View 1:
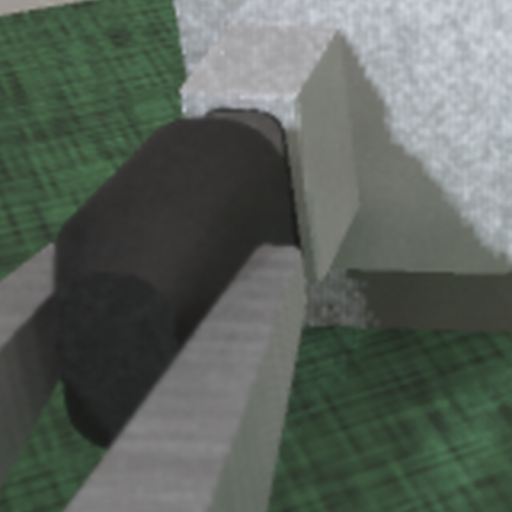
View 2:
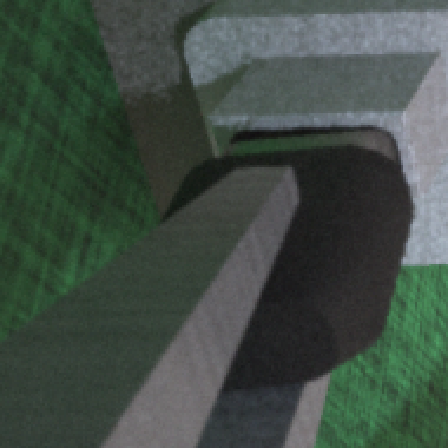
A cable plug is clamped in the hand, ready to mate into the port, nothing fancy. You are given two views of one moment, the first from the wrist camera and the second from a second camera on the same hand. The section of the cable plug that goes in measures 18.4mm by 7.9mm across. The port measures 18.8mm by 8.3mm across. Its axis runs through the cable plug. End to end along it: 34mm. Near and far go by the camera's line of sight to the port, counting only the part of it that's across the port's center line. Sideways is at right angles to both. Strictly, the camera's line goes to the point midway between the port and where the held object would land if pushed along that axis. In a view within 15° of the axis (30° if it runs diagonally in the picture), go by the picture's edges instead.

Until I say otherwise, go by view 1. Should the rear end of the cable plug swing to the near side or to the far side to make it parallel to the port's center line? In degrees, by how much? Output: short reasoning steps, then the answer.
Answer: If it were straight, the cable plug would be seen about 36° from end-on
It's seen about 29° from end-on
Its rear end leans 36 - 29 = 7° to the near side, so its tip points to the far side
Answer: Far side, 7 degrees

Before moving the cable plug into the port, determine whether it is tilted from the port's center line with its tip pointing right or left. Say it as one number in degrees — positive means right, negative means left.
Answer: 3
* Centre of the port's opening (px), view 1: (252, 191)
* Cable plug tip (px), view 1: (247, 197)
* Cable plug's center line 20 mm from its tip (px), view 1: (178, 287)
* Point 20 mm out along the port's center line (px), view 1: (183, 305)
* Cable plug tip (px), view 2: (313, 165)
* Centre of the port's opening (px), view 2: (317, 159)
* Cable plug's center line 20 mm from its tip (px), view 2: (275, 265)
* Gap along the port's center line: 1.4 mm
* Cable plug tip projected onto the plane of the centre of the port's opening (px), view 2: (317, 159)
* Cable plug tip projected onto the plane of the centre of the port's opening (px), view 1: (252, 190)

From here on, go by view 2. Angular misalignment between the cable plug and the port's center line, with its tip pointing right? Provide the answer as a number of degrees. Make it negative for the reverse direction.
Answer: -6

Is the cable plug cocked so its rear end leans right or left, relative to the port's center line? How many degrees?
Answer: Right, 6 degrees
